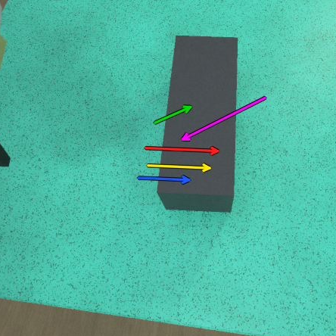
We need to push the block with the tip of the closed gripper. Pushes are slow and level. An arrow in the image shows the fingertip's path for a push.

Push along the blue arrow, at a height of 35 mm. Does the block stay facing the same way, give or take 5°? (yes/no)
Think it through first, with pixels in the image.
The push goes from (138, 177) to (188, 180).
In the image, it goes mostly right.
The center of mass is at (202, 121). Projected to the push's height, it's at (202, 116).
The push's line passes below the center of mass.
Pushing right, below the center of mass, turns it counterclockwise.
Answer: no
